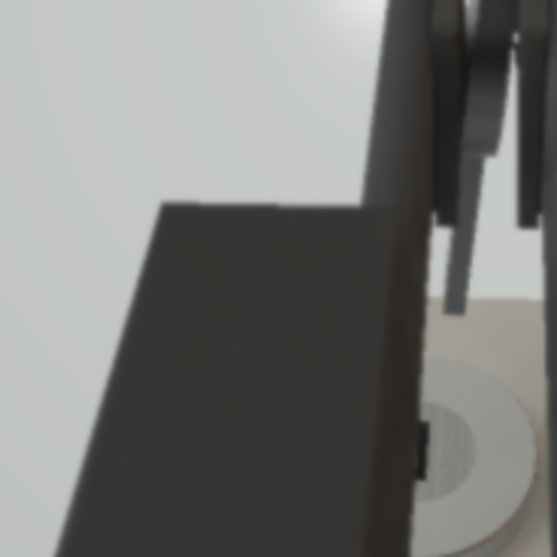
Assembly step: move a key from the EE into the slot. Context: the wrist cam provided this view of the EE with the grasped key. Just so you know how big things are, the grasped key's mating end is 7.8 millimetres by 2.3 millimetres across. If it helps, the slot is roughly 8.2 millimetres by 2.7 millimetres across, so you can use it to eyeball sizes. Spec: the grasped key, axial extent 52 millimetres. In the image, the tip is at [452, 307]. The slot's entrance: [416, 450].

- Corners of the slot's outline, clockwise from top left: [407, 420], [430, 421], [426, 481], [402, 480]
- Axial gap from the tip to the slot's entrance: 24.1 mm
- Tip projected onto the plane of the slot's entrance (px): [452, 451]

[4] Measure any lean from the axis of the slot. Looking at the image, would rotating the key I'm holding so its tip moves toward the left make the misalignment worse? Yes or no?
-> Yes

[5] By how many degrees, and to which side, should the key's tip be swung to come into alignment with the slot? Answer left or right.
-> 5 degrees, right

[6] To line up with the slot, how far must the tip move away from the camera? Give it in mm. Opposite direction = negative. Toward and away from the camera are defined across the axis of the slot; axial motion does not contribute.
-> 0.3
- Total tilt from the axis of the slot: 5°
